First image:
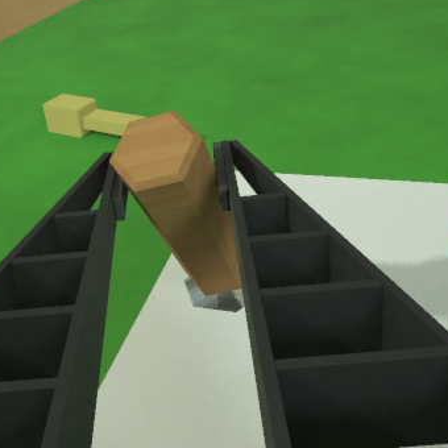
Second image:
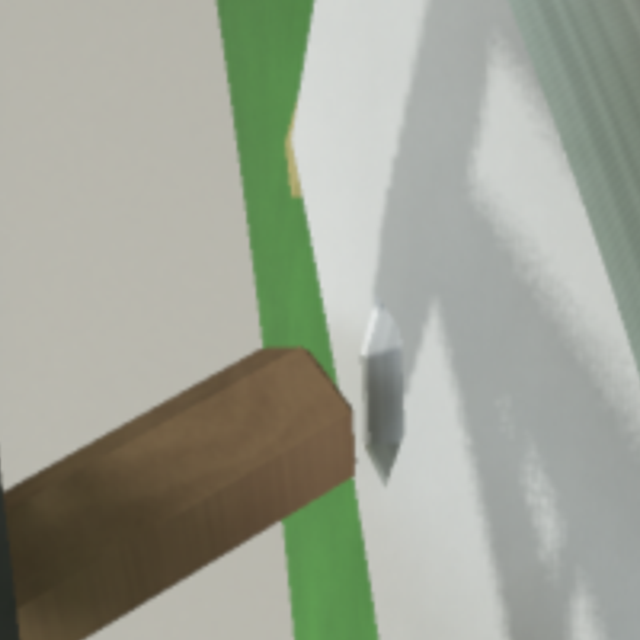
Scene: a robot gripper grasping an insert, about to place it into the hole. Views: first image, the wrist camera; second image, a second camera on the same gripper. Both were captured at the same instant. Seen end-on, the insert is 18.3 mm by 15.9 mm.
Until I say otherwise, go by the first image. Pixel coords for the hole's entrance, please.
(224, 285)
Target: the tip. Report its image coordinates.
(219, 264)
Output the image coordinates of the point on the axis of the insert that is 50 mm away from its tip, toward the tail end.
(164, 166)
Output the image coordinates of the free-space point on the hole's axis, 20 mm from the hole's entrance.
(218, 220)
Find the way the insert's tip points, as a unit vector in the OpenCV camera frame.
[0.27, 0.54, 0.80]
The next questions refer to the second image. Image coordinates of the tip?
(315, 406)
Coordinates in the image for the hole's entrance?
(381, 391)
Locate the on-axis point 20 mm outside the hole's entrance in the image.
(209, 393)
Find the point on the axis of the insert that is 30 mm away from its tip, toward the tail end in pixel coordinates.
(96, 533)
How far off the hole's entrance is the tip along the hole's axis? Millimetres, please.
8.0 mm
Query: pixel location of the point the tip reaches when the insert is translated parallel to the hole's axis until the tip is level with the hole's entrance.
(384, 405)
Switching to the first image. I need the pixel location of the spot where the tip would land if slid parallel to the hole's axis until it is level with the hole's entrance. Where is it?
(222, 289)
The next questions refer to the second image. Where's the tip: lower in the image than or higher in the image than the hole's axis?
Lower
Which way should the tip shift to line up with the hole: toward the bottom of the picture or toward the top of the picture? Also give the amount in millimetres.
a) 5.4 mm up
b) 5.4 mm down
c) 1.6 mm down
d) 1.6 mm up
d
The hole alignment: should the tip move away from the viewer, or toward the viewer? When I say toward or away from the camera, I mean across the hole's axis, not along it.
Away
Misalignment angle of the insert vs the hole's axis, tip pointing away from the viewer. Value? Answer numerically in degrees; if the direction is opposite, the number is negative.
+19
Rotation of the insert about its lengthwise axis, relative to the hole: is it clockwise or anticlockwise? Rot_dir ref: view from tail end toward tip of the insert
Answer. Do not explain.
Anticlockwise
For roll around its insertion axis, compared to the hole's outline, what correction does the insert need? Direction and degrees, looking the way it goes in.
Clockwise 19°
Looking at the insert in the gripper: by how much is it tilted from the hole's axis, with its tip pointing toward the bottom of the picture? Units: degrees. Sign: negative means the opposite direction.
-26
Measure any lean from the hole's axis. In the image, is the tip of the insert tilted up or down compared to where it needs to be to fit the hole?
up
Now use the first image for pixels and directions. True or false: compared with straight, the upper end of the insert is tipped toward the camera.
True
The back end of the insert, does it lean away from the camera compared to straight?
No
